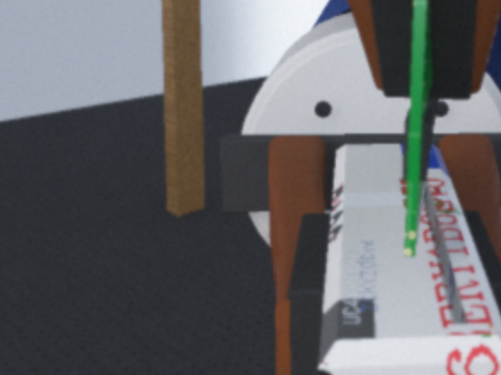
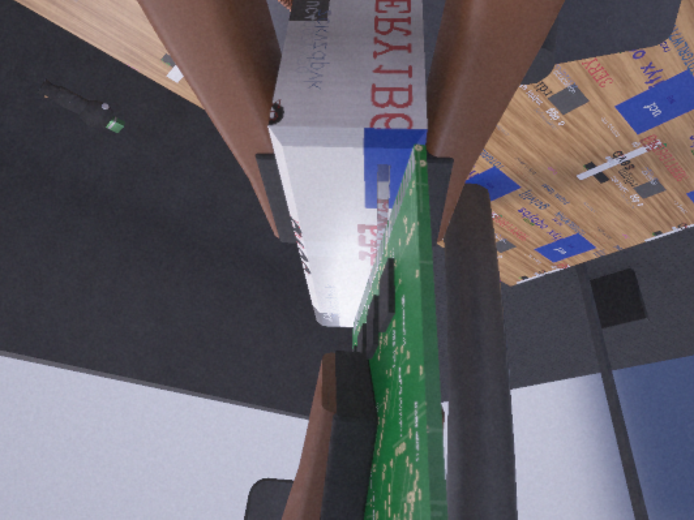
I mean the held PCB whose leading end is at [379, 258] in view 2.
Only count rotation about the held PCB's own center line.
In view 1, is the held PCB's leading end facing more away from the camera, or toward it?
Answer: Away
